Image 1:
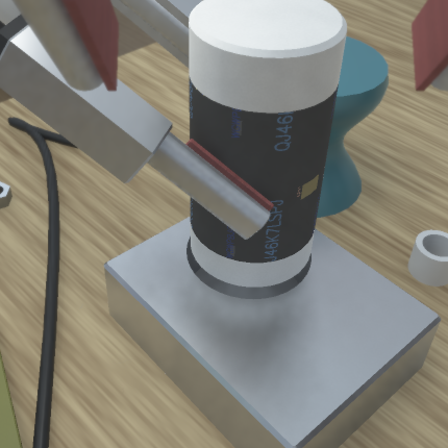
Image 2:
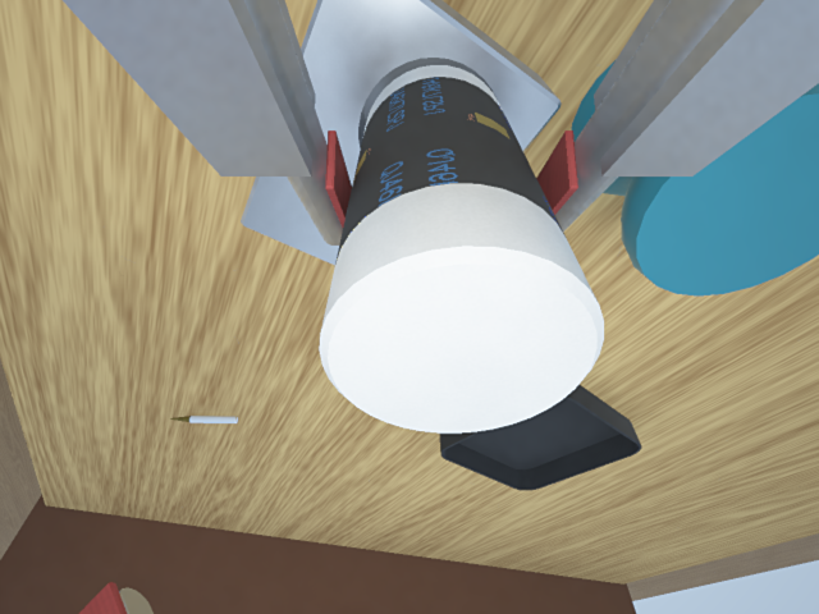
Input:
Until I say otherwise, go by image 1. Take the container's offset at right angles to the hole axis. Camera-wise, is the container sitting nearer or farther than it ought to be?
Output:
farther
